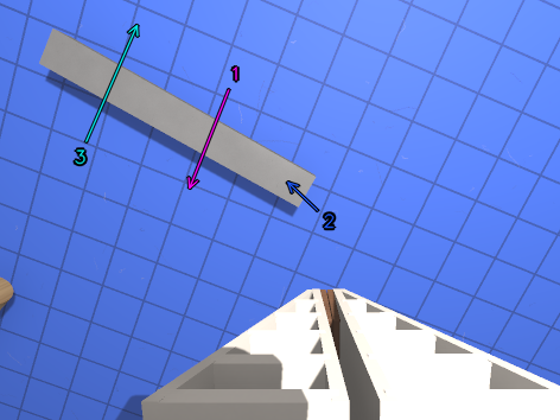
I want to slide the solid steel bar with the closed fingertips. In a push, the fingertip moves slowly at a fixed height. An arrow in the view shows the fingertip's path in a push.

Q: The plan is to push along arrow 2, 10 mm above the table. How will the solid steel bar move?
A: It slides along with almost no turn.
